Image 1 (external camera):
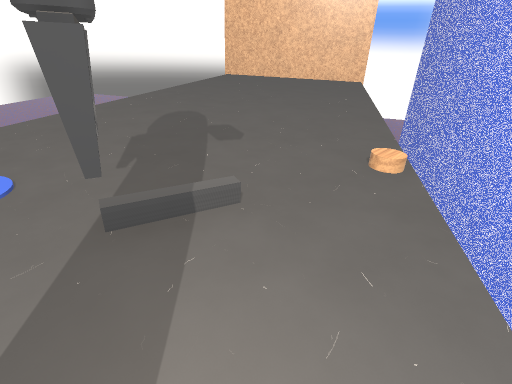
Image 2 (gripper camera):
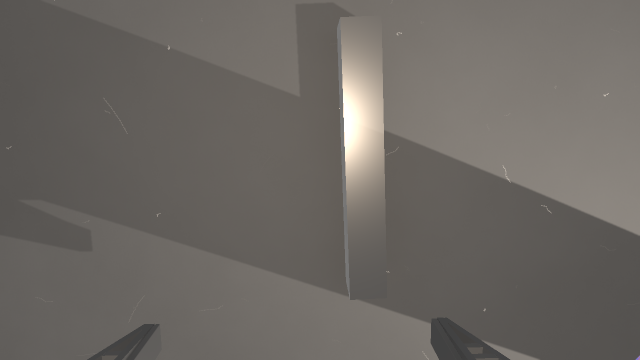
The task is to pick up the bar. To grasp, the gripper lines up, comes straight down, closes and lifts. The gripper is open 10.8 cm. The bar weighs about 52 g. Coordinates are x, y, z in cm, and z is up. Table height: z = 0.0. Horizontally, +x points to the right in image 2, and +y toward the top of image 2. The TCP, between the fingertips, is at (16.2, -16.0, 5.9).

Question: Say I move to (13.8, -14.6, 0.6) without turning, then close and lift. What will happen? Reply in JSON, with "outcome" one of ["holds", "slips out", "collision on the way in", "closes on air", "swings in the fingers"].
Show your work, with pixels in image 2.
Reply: Open fingertips: (149, 257) and (356, 253)
Their height above the table: 0.6 cm
Way in: a finger hits the bar at (361, 275).
Answer: {"outcome": "collision on the way in"}
